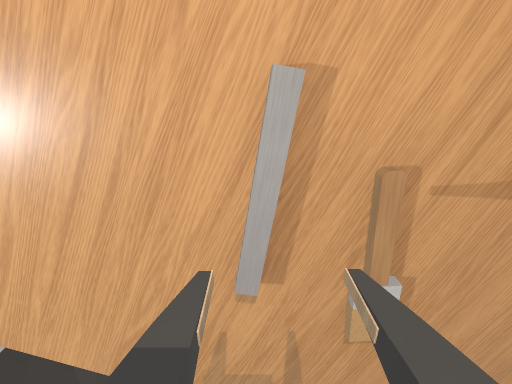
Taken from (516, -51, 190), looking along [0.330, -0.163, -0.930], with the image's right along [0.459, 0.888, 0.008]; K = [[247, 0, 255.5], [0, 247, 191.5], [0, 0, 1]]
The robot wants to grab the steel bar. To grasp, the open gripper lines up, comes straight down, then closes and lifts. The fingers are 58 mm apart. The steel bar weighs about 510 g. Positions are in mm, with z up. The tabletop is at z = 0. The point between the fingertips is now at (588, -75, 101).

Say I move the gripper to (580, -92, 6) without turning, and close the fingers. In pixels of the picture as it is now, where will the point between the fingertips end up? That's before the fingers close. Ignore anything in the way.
(245, 195)

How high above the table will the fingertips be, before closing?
6 mm

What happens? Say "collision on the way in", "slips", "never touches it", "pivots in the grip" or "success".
success

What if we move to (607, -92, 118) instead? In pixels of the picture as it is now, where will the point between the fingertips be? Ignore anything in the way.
(265, 348)

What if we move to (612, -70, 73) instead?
(300, 269)

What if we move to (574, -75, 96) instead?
(264, 244)

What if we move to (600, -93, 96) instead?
(255, 300)

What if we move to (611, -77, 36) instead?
(282, 237)

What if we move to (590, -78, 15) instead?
(267, 202)

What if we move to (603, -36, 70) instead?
(348, 230)
